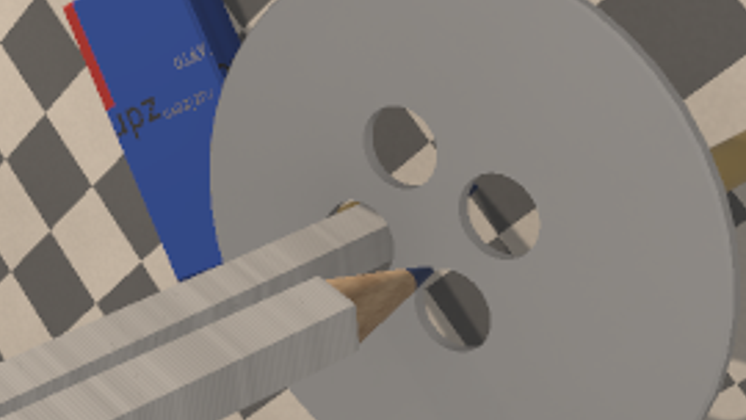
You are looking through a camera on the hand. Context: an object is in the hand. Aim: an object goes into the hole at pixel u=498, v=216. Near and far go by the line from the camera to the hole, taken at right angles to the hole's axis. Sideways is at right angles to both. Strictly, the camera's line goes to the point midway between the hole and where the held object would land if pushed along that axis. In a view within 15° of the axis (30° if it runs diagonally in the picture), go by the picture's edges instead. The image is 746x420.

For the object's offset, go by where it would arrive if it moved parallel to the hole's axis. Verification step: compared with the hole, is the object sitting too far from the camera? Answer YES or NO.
NO

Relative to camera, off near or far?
Near

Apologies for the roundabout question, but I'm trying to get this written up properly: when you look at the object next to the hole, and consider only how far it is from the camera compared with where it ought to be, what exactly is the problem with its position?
It's too close to the camera
